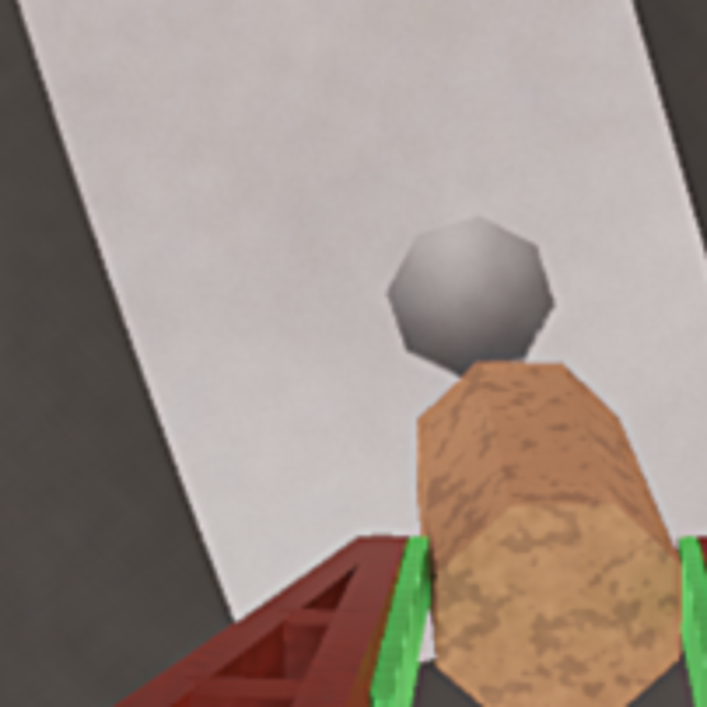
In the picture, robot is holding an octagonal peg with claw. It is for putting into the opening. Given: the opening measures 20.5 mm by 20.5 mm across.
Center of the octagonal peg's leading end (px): (517,457)
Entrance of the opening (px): (471,298)
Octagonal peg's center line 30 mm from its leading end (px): (551,585)
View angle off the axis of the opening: 14.6°
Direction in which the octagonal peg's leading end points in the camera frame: [-0.11, -0.12, 0.99]
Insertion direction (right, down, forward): [-0.11, -0.07, 0.99]
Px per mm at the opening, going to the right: 7.7
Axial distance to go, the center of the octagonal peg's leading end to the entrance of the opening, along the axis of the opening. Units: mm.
Unclear when looking along the axis: roughly 44 to 69 mm. A side view would help.
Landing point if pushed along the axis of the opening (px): (474,307)
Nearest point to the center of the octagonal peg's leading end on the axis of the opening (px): (514,445)
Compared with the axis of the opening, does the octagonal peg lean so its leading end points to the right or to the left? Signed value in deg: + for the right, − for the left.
0.0
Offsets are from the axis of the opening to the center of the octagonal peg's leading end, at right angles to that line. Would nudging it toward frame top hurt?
No
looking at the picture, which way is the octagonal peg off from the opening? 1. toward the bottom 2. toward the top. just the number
1
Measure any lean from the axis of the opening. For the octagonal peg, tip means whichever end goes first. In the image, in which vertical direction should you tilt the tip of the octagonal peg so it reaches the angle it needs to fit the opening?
Down
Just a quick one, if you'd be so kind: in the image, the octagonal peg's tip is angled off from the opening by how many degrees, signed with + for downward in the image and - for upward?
-2.5°
